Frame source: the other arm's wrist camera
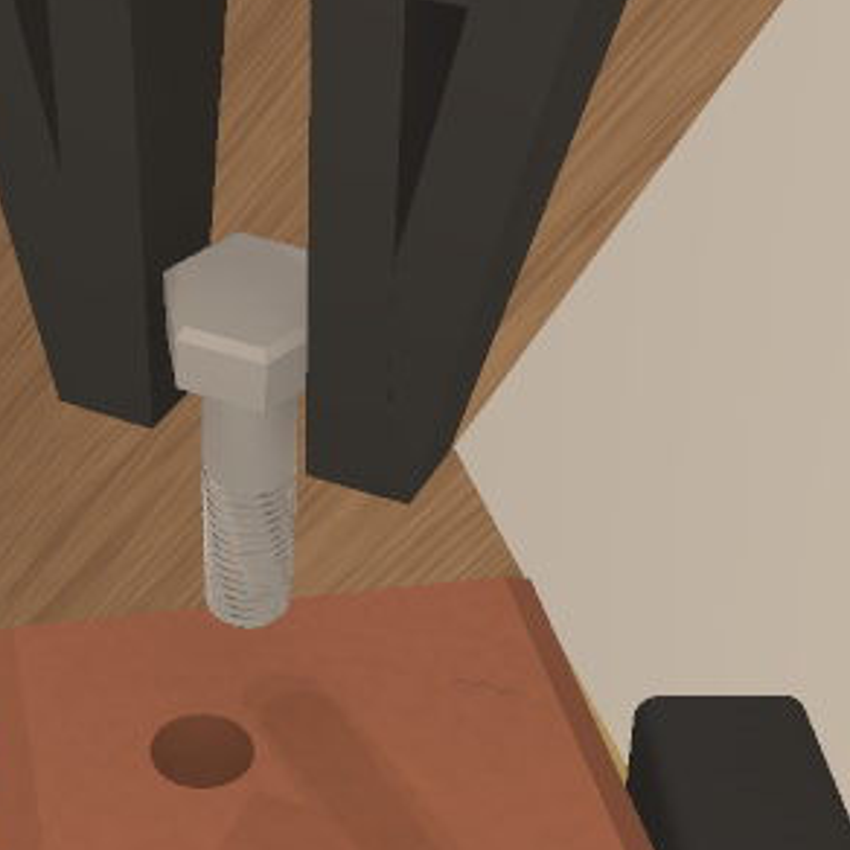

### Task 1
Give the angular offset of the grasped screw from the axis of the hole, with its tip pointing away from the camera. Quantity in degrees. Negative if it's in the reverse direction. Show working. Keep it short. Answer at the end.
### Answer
If it were straight, the grasped screw would be seen about 49° from end-on
It's seen about 37° from end-on
Its back end leans 49 - 37 = 12° closer to the camera, so its tip points farther from the camera
Answer: 12

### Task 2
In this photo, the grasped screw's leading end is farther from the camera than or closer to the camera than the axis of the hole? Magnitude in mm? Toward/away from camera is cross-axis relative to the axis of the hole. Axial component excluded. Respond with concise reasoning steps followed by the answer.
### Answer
Tip at [248, 595], hole at [202, 750]
Gap along the axis ≈ 3.9 mm
Pushed straight in, it lands at [246, 659]
Its miss has a component of 92.0 px farther from the camera
Scale that way ≈ 15.26 px/mm
Offset = 92.0 / 15.26 = 6.0 mm
Answer: 6.0 mm farther

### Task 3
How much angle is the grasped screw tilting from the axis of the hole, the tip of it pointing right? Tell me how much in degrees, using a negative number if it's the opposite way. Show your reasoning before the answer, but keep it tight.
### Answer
Tip at [248, 595]
10 mm back along its center line: [249, 450]
If it were straight, that would be at [254, 415]
The difference has a component of 4.6 px left
At about 23.97 px/mm, that's 4.6 / 23.97 = 0.2 mm
Its back end leans asin(0.2 / 10) = 1° that way, so its tip points right
Answer: 1
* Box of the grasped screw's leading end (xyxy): [204, 560, 292, 631]
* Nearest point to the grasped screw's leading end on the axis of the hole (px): [203, 685]
